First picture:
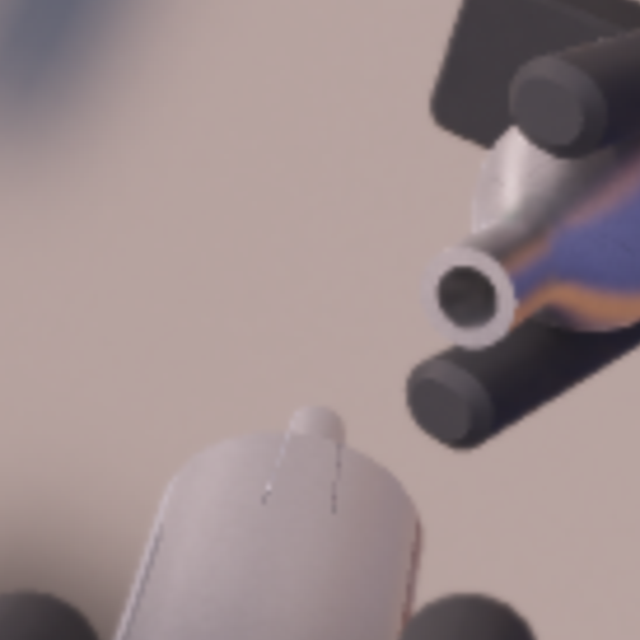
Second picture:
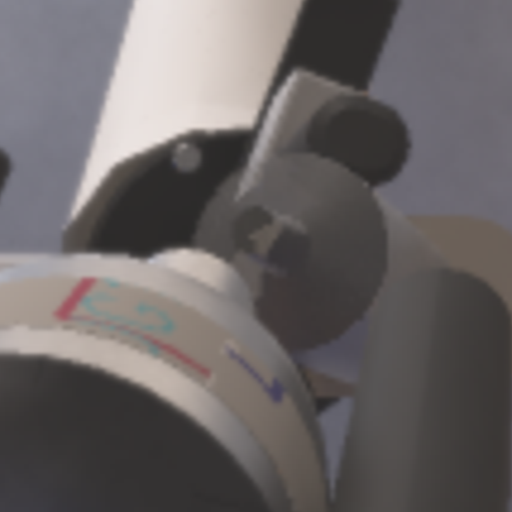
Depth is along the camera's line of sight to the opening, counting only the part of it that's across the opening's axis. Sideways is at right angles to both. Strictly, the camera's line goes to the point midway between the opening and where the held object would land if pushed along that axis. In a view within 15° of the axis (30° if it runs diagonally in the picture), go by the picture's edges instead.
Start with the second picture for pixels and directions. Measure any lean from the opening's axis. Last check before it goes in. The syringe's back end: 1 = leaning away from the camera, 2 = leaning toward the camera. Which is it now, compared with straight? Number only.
1
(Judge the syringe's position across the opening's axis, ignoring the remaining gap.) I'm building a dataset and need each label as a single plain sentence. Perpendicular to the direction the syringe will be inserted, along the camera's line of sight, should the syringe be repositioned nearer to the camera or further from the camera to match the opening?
It should be repositioned nearer to the camera.
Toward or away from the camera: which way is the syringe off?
Away from the camera
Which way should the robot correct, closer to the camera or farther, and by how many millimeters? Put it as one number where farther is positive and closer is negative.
-1 mm
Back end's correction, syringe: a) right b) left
b
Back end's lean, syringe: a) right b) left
a
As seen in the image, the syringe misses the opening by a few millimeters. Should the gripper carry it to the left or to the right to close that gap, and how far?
To the left, 2 mm
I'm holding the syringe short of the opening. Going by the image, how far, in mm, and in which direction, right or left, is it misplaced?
2 mm, right
